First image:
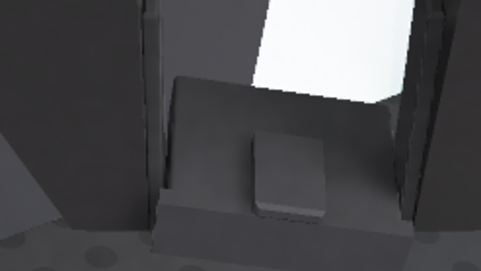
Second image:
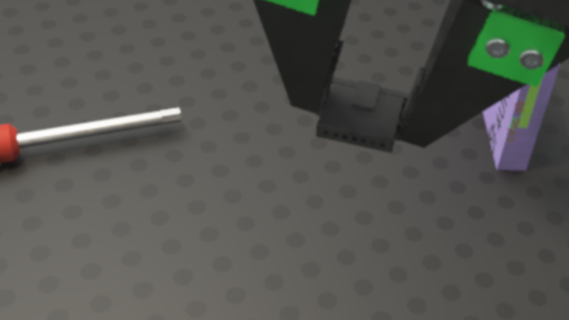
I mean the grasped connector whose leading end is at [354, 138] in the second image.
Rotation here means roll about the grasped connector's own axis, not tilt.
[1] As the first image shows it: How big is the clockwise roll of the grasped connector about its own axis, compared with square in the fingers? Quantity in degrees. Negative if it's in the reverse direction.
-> 9

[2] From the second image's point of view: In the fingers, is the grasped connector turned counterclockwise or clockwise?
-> counterclockwise

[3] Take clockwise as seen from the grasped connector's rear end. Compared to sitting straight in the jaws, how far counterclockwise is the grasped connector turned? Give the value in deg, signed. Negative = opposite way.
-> -9
